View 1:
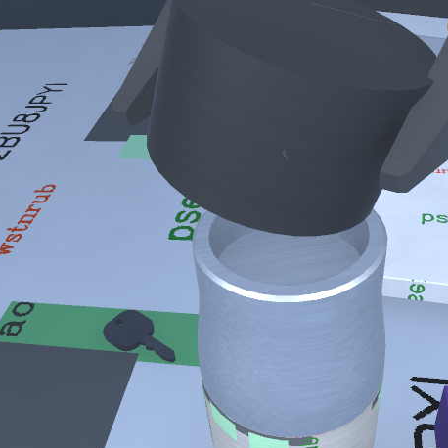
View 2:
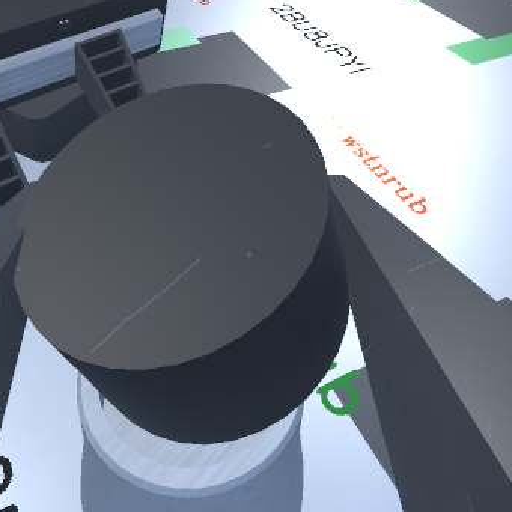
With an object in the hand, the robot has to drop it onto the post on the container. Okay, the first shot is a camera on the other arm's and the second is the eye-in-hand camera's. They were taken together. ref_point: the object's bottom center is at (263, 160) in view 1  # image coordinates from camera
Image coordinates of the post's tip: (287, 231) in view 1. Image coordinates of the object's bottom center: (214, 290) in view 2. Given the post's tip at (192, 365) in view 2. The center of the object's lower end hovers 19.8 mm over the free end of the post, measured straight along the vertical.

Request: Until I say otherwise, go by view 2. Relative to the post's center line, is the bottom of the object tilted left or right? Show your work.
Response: Bottom at (214, 290)
30 mm back along its center line: (167, 200)
If it were straight, that would be at (217, 171)
The difference has a component of 49.3 px left
At about 6.13 px/mm, that's 49.3 / 6.13 = 8.0 mm
Its rear end leans asin(8.0 / 30) = 15° that way, so its bottom points right
Answer: Right
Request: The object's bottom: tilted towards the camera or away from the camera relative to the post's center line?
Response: Away
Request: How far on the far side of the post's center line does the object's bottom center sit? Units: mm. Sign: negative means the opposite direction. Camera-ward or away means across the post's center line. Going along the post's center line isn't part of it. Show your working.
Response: View 2: bottom at (214, 290), post at (192, 365)
View 1: bottom at (263, 160), post at (287, 231)
Let g be the gap along the axis, d the offset away from view 2's camera, and s the offset to the right in view 2
s ≈ 4.4 mm
In view 2 it looks 12.6 mm out along the axis: 0.53 g + 0.85 d - 0.03 s = 12.6
In view 1 it looks 15.6 mm out along the axis: 0.79 g - 0.53 d + 0.31 s = 15.6
Solving: g = 19.8 mm, d = 2.6 mm
Answer: 2.6
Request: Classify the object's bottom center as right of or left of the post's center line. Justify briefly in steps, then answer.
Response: Bottom at (214, 290), post at (192, 365)
Gap along the axis ≈ 19.8 mm
Pushed straight on, it lands at (213, 353)
Its miss has a component of 21.0 px right
Scale that way ≈ 4.82 px/mm
Offset = 21.0 / 4.82 = 4.4 mm
Answer: Right
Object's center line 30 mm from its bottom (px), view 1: (308, 25)
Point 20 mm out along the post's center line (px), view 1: (286, 159)
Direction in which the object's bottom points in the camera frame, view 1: [-0.23, 0.73, 0.64]
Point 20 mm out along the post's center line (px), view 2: (191, 301)
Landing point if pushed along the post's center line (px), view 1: (266, 232)
